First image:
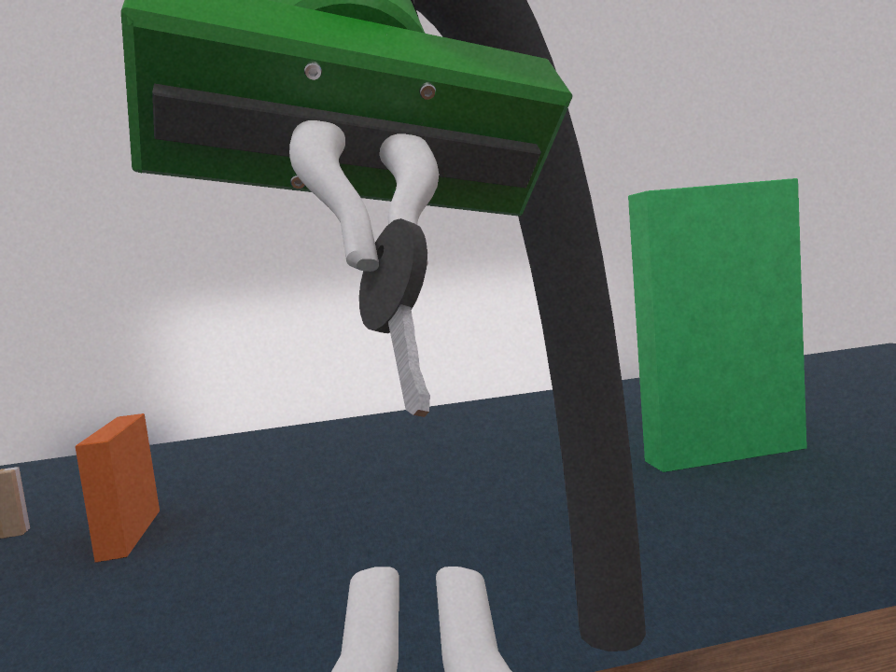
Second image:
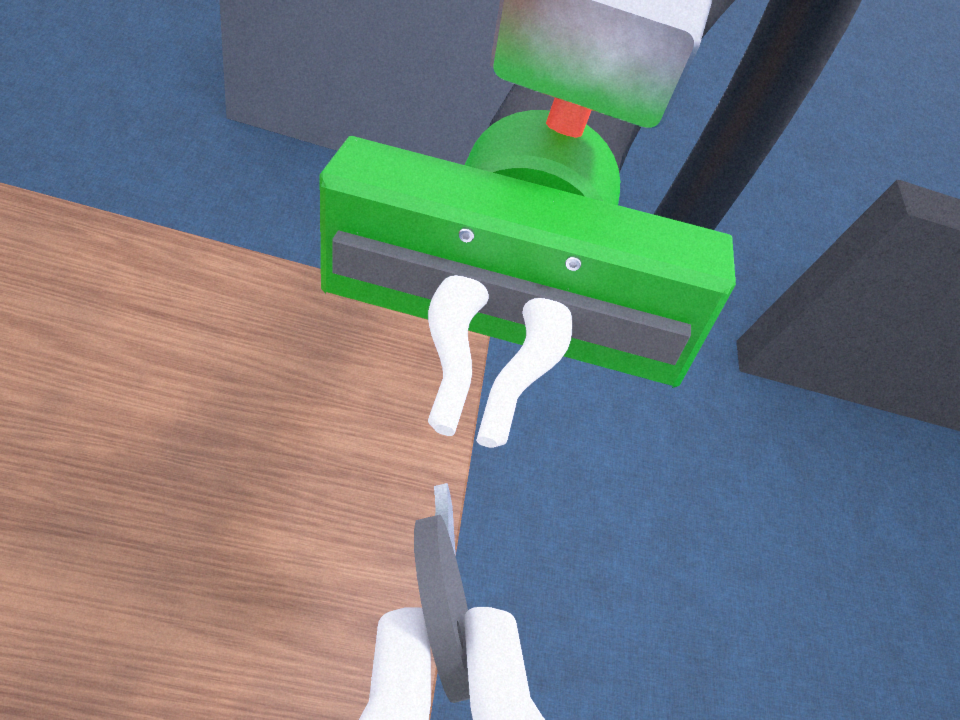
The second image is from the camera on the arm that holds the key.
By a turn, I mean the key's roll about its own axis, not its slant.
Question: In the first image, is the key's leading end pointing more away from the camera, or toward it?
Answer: Toward
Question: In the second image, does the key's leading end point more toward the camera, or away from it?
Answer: Away
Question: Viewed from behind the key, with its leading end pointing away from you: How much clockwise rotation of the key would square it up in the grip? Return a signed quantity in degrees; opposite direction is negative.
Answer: 15.7
